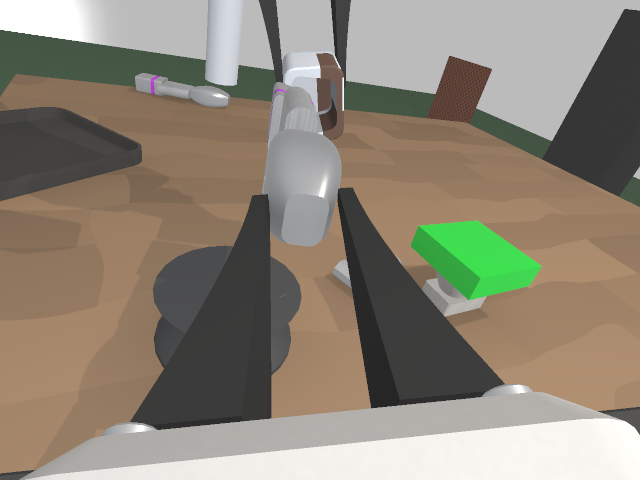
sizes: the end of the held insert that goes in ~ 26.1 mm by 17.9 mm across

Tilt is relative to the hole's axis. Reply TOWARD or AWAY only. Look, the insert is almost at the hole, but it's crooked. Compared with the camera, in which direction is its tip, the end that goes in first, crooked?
AWAY
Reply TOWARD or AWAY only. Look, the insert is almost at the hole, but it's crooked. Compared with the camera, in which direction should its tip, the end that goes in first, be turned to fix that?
TOWARD
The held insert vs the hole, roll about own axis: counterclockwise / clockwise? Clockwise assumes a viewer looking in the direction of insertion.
Clockwise
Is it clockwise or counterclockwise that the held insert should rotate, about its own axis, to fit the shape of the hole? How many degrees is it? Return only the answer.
Counterclockwise, 15°
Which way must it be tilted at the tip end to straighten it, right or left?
right
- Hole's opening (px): (315, 106)
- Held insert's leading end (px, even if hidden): (289, 112)
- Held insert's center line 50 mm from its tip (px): (294, 145)
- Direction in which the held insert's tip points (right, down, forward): [-0.10, -0.53, 0.84]
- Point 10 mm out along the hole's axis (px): (316, 114)
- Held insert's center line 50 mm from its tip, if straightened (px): (293, 161)
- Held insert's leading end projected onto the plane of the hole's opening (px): (289, 110)
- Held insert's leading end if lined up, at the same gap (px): (315, 108)
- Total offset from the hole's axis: 12.9 mm
